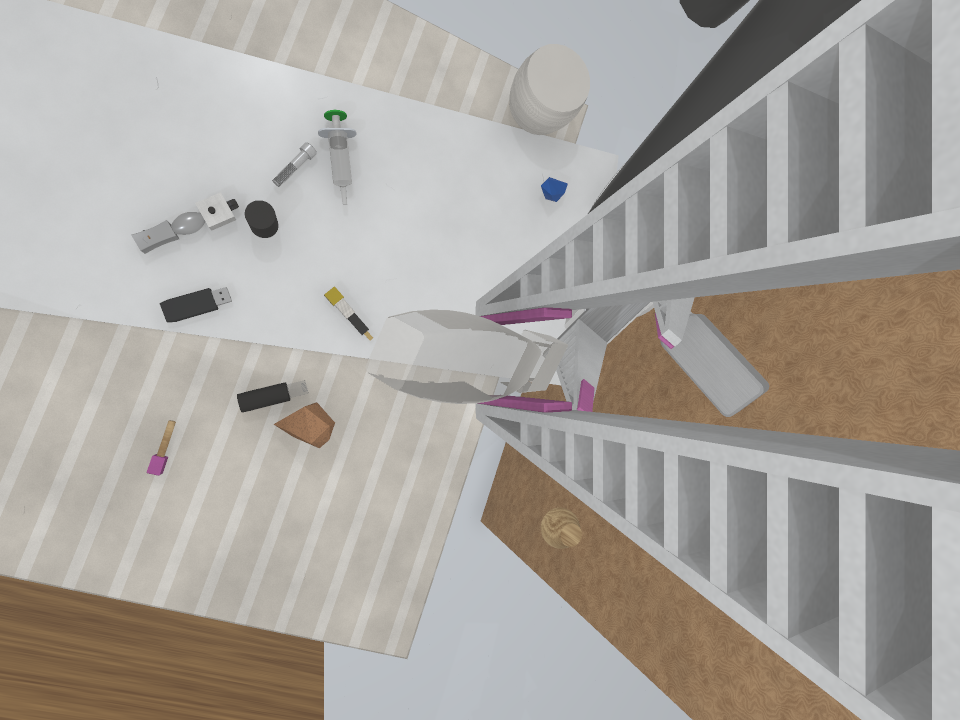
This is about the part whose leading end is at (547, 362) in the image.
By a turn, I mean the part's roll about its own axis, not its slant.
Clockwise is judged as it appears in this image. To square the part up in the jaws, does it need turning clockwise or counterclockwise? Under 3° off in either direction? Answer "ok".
counterclockwise
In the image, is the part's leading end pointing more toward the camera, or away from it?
away
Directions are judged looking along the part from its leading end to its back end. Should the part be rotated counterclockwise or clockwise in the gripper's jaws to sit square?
clockwise
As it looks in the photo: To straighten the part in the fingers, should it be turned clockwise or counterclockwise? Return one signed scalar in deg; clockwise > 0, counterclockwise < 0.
-27
